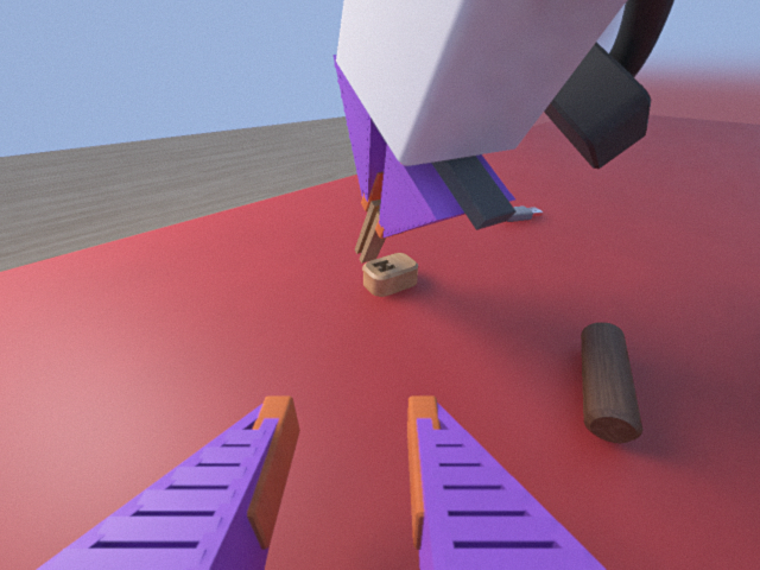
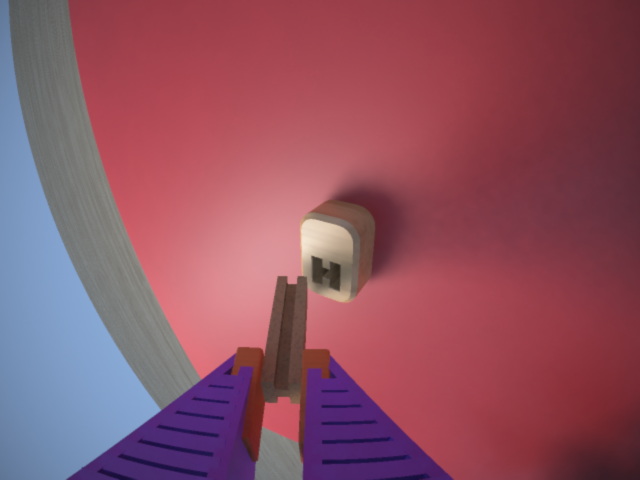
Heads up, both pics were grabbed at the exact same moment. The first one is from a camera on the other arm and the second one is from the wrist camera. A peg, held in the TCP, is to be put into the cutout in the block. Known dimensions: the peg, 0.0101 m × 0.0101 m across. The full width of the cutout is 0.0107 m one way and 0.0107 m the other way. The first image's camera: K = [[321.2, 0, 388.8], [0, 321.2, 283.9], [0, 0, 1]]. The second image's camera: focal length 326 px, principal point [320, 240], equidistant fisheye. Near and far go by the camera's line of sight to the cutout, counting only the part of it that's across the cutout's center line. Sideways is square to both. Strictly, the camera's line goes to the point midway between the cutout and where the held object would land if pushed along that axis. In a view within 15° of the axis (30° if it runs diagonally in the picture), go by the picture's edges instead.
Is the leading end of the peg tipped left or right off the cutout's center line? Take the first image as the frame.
left
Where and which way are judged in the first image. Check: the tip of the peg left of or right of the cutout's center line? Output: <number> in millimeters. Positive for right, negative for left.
-11
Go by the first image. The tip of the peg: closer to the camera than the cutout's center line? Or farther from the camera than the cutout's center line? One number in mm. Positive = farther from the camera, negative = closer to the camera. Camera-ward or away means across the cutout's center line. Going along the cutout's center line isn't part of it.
6
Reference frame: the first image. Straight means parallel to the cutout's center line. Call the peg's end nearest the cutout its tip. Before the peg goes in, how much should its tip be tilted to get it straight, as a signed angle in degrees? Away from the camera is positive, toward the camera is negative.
-28°
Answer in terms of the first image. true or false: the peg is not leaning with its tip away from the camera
false
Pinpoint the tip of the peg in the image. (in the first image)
[365, 254]
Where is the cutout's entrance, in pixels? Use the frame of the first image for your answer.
[384, 265]
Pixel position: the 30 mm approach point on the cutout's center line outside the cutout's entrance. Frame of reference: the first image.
[384, 219]
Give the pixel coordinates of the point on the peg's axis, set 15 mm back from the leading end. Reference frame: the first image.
[371, 240]
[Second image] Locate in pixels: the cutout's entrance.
[325, 273]
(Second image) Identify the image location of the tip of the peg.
[293, 287]
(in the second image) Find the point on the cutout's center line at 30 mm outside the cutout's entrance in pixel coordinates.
[271, 328]
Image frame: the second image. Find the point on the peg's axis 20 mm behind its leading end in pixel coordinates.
[288, 328]
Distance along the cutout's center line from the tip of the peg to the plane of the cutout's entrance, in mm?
5 mm
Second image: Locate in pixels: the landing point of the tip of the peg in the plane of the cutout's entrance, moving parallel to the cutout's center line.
[300, 280]
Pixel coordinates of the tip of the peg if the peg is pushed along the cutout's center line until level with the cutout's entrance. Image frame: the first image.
[365, 261]
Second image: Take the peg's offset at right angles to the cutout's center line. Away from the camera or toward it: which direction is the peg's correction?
Toward the camera.
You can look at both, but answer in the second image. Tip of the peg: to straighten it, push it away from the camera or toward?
Toward
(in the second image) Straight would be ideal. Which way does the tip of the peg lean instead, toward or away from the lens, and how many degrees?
Away from the lens, 19°
